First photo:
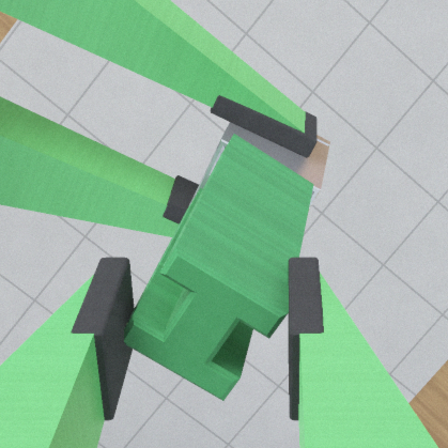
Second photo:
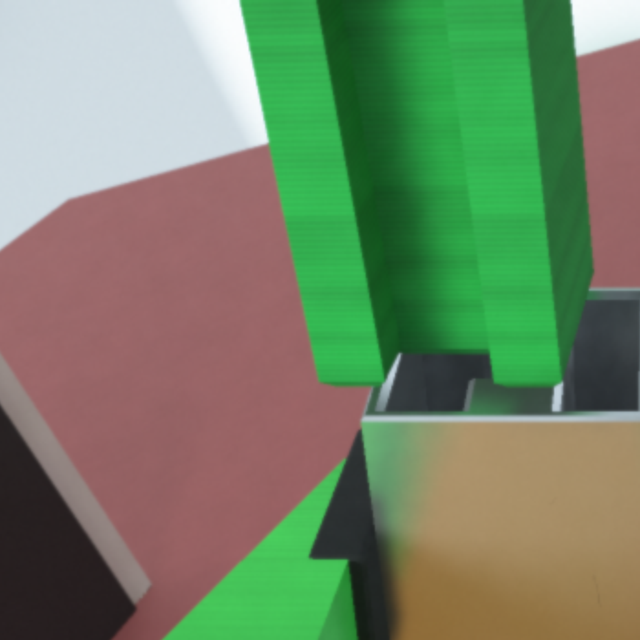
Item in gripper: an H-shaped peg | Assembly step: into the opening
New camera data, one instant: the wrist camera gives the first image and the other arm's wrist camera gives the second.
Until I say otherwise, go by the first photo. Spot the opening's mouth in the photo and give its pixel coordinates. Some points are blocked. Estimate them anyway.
(247, 210)
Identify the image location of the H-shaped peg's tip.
(250, 194)
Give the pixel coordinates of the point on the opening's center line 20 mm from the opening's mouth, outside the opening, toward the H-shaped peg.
(236, 240)
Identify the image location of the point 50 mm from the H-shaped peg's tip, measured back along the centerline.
(222, 268)
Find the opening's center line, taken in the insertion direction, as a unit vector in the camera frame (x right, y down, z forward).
[0.13, -0.51, 0.85]
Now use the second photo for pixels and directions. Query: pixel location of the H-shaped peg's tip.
(465, 333)
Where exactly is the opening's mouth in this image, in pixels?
(520, 347)
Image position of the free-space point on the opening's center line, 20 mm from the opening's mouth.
(510, 180)
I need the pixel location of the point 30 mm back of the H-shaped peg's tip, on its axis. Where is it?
(427, 69)
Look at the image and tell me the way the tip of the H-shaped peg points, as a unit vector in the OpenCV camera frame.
[0.05, 0.81, 0.58]
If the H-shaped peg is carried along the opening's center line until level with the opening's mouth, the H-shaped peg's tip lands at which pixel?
(466, 353)
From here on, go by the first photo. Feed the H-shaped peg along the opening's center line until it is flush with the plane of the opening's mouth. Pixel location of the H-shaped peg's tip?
(251, 191)
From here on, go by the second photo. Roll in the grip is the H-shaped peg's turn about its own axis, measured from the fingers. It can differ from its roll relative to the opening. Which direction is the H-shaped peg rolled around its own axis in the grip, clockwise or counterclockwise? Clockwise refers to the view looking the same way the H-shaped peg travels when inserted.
Clockwise
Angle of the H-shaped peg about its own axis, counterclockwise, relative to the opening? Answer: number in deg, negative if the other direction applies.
-6
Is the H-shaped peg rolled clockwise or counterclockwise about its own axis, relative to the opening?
Clockwise
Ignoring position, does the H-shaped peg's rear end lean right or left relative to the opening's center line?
Left
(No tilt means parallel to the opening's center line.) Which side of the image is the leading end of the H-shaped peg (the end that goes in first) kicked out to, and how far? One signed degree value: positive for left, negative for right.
-3°
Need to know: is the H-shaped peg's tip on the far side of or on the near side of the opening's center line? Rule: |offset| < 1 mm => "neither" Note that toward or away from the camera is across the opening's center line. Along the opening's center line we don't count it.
neither
